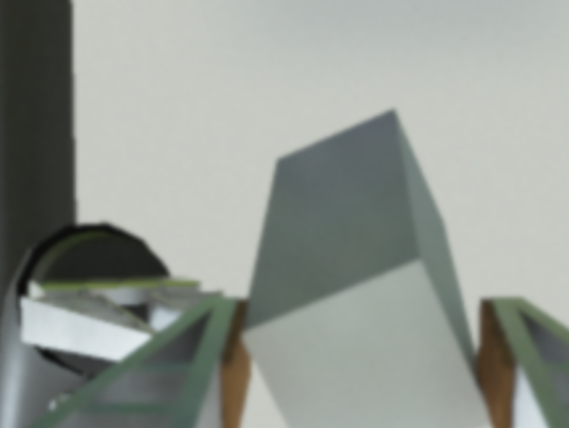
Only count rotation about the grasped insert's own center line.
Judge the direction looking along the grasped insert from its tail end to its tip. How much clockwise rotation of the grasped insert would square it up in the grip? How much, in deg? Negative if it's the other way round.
24

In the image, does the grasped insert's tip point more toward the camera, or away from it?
away
